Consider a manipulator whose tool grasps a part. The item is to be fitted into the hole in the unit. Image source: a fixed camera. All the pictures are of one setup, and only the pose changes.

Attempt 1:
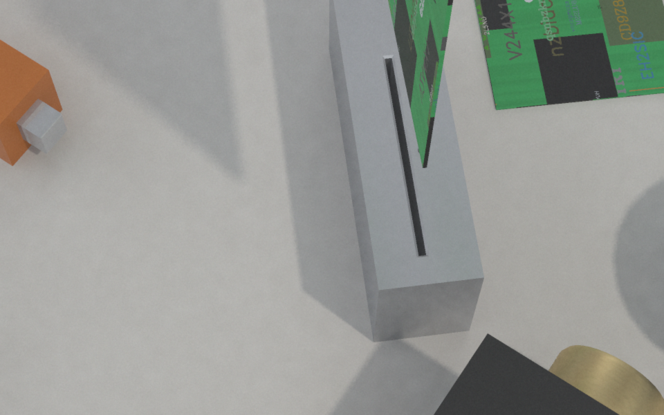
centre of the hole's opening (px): (404, 152)
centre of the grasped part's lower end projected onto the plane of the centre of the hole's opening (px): (392, 151)

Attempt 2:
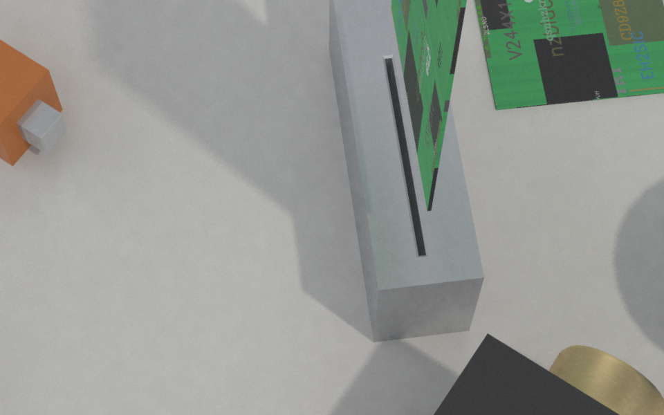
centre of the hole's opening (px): (404, 152)
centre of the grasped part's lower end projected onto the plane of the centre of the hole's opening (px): (404, 152)

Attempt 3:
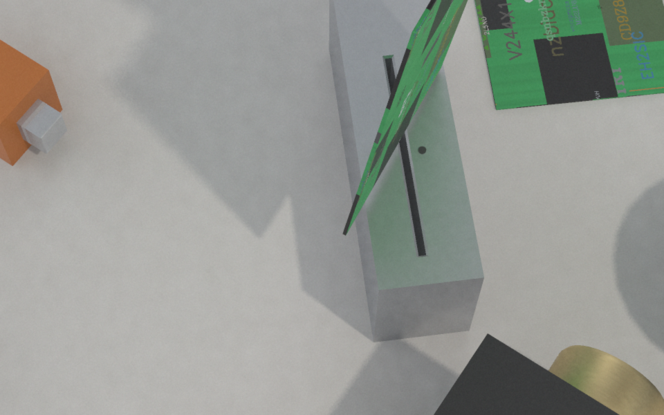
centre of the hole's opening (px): (404, 152)
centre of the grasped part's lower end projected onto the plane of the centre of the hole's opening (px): (392, 154)

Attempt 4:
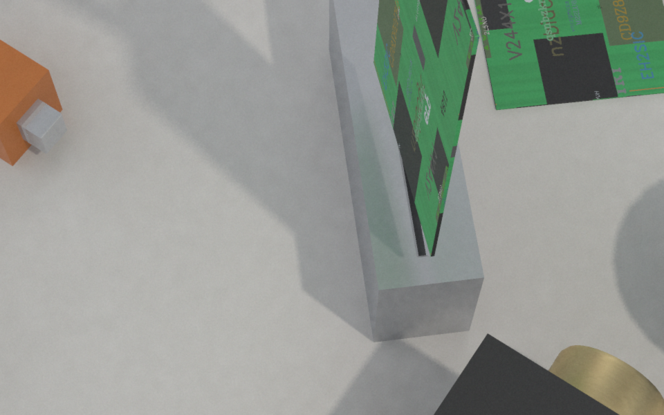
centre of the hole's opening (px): (404, 152)
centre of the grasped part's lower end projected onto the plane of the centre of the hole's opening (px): (400, 176)

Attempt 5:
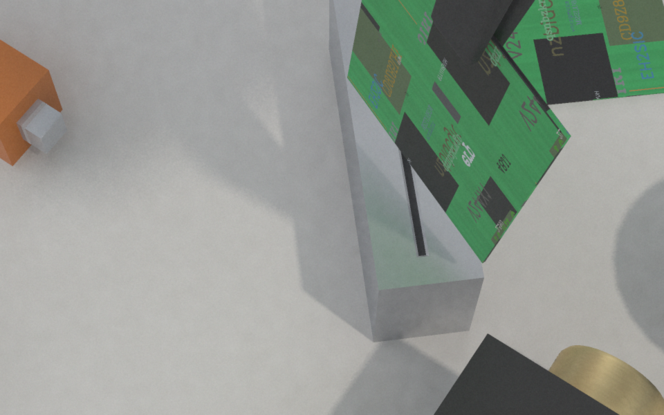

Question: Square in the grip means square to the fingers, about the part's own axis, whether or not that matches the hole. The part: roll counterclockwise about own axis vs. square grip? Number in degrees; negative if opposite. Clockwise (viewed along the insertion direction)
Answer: 1
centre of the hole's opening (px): (404, 152)
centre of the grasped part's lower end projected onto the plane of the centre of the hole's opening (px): (411, 196)

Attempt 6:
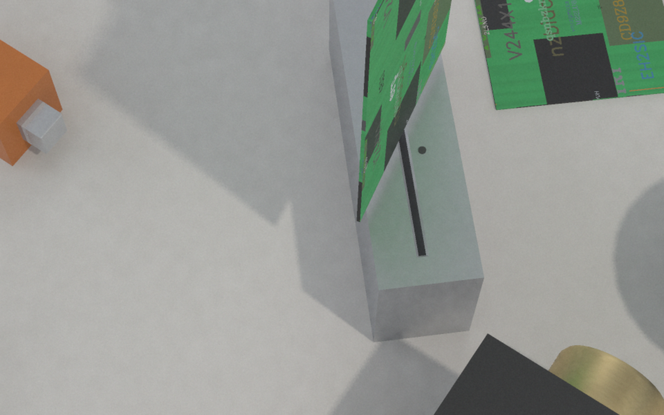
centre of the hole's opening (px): (404, 152)
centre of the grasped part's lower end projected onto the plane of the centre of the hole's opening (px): (401, 138)

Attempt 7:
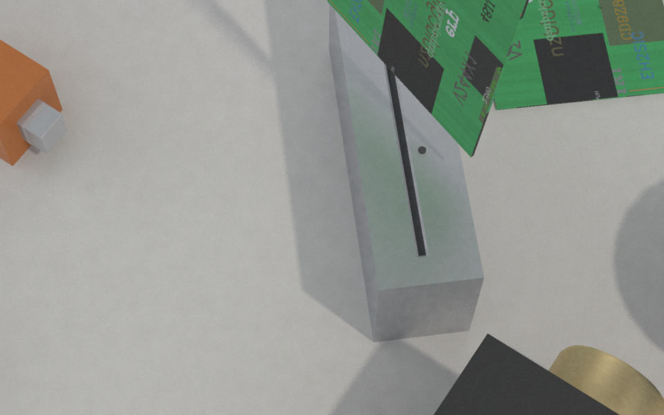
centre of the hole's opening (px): (404, 152)
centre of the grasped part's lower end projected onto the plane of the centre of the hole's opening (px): (396, 103)

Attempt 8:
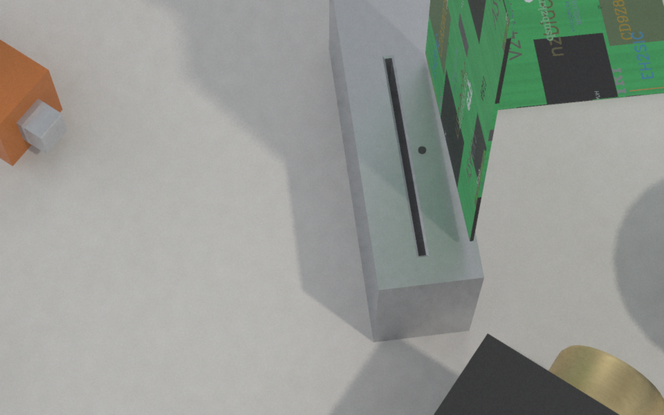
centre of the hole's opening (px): (404, 152)
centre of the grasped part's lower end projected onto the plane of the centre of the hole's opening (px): (447, 150)
